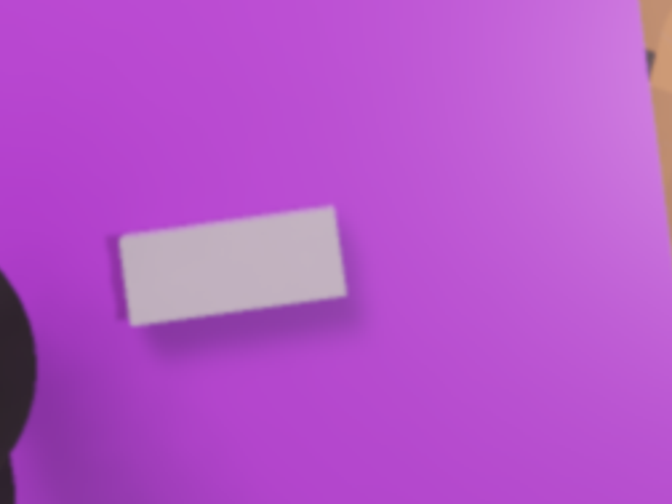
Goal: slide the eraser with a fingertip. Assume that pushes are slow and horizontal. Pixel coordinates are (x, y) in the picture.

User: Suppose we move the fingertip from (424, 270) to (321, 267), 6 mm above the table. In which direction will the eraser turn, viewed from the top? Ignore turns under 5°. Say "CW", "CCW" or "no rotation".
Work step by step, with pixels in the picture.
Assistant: In the picture, it goes mostly left.
The center of mass is at (233, 264).
The push's line passes through the center of mass.
Pushing left, through the center of mass, slides it with almost no turn.
Answer: no rotation
